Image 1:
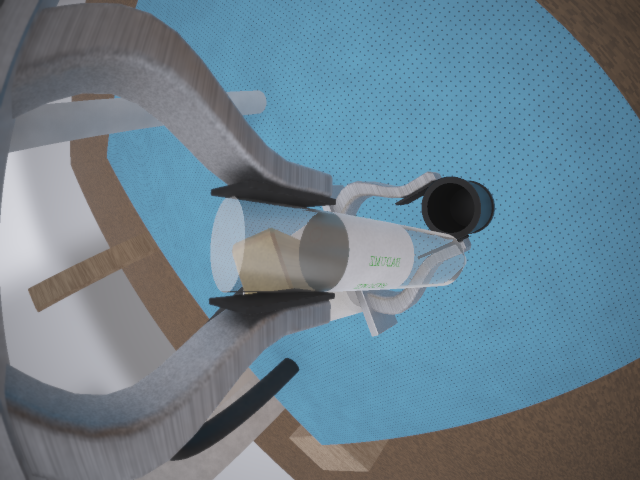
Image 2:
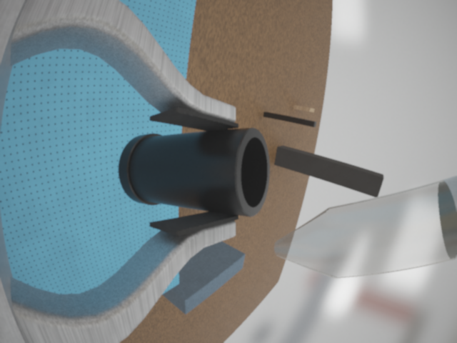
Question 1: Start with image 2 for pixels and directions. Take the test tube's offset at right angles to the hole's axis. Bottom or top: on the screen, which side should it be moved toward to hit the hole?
top

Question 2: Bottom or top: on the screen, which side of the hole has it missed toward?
bottom

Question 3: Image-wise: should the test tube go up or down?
Up

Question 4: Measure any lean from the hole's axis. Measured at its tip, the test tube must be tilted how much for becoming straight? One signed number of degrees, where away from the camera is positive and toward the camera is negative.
-12.7°

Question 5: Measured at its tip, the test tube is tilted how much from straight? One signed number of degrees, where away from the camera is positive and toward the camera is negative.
+12.7°

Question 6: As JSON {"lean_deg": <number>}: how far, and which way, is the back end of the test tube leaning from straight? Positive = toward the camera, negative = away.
{"lean_deg": 12.7}

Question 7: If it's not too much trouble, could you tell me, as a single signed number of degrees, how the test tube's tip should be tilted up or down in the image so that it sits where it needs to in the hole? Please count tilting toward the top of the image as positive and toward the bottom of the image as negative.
+13.2°
